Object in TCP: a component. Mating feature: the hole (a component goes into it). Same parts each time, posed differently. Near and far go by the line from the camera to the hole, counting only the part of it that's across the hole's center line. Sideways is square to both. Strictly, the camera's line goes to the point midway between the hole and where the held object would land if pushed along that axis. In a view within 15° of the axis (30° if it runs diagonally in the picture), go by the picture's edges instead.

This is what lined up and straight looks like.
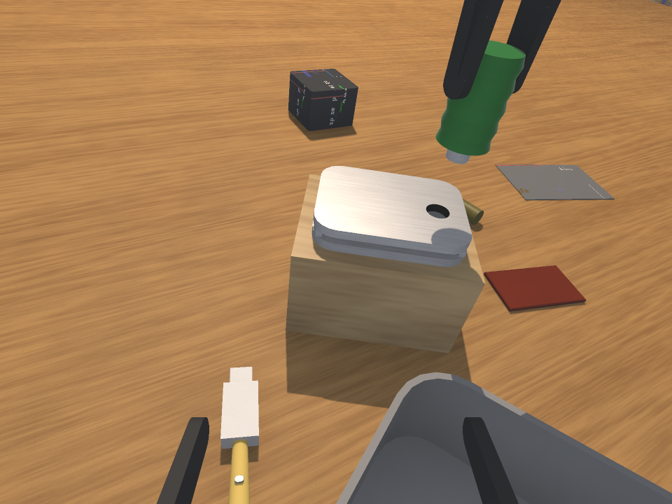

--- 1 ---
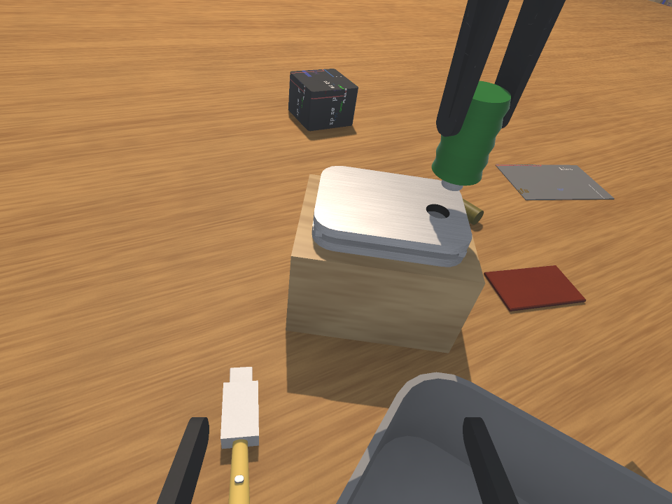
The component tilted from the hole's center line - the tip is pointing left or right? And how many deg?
1° right

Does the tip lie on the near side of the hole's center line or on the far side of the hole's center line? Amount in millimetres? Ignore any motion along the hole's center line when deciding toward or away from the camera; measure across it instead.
5.9 mm to the far side

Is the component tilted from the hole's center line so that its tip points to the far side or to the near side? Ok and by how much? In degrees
2° to the far side
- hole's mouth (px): (437, 211)

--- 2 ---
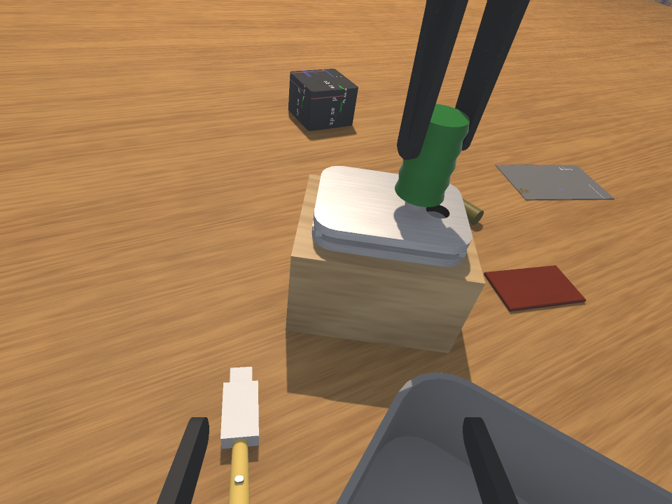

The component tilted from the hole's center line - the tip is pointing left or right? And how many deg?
0°

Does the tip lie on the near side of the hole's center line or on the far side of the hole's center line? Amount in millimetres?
5.3 mm to the near side

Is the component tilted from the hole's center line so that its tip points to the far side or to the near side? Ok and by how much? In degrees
0°
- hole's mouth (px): (437, 211)

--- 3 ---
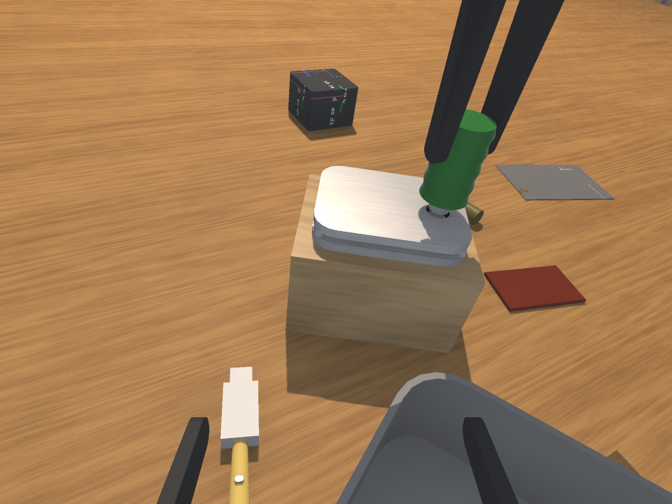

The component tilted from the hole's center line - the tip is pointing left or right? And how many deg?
0°

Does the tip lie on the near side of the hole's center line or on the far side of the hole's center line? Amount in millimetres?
0.3 mm to the far side

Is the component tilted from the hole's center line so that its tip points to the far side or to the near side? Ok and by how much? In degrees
0°
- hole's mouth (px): (437, 211)

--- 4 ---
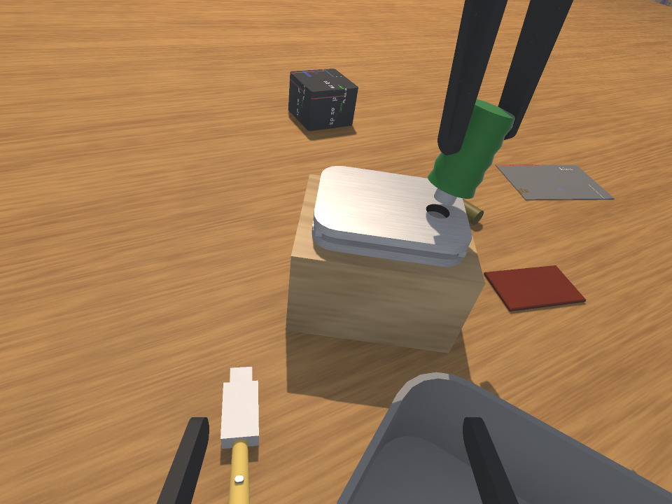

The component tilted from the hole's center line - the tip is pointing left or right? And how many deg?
7° left

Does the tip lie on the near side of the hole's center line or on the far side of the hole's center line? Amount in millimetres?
1.8 mm to the far side

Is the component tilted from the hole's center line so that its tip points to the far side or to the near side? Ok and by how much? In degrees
11° to the near side
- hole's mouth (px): (437, 211)

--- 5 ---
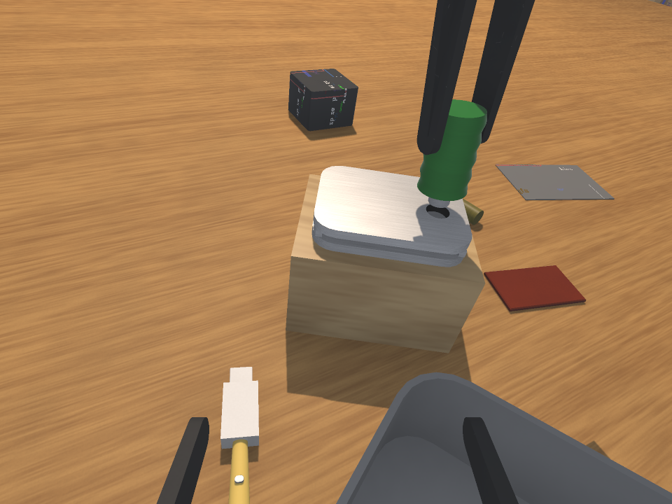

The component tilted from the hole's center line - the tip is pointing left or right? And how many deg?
6° right

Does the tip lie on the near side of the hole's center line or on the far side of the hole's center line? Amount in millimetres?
0.9 mm to the far side

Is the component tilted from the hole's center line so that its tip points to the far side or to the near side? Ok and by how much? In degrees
2° to the near side
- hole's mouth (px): (437, 211)

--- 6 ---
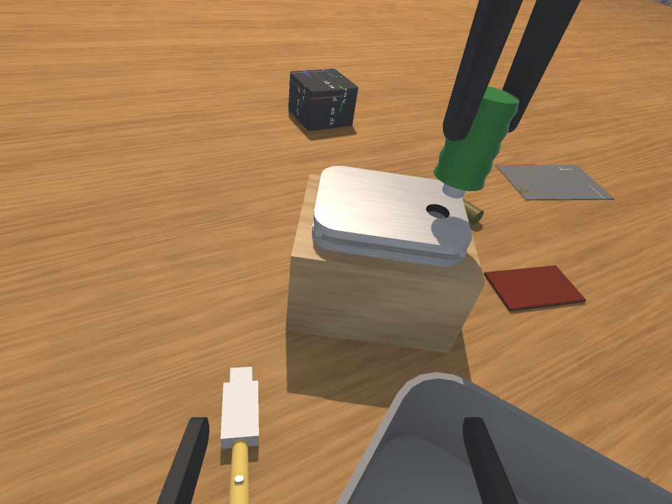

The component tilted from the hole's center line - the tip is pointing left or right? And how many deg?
1° left

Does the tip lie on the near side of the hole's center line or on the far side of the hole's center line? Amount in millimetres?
1.4 mm to the near side

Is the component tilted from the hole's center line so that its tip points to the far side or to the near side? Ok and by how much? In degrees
5° to the near side
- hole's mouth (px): (437, 211)

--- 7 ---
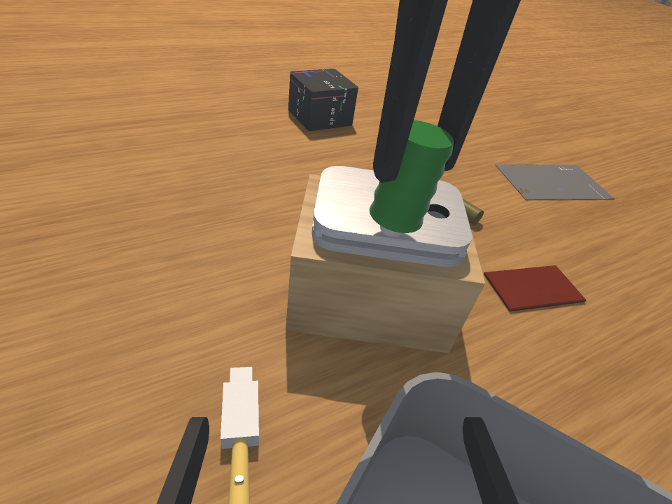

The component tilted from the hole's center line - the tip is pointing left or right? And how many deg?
3° left

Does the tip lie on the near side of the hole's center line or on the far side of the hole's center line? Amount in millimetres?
29.2 mm to the near side

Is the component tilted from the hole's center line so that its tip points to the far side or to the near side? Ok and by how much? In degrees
2° to the near side
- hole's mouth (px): (437, 211)
